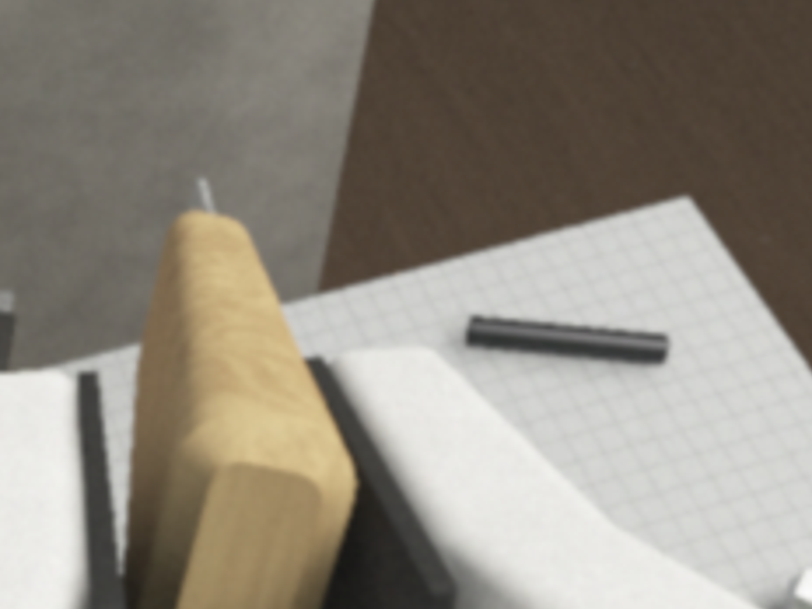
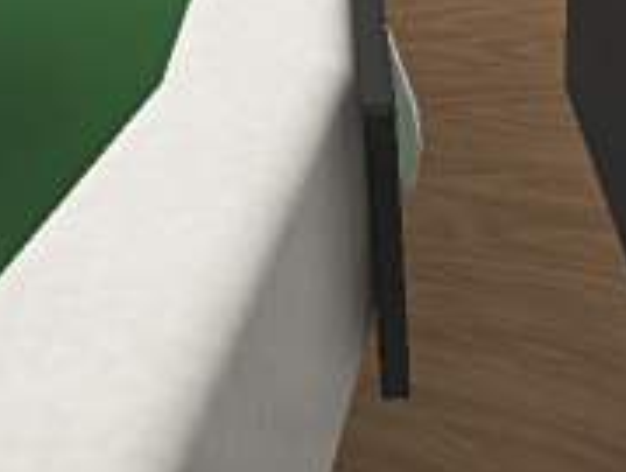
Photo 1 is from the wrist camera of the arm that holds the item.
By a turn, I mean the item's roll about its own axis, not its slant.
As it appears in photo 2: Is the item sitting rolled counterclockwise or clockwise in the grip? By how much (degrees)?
Counterclockwise, 15°

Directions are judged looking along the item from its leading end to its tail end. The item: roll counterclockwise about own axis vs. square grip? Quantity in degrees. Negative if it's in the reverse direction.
15

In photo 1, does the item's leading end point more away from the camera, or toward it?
Away
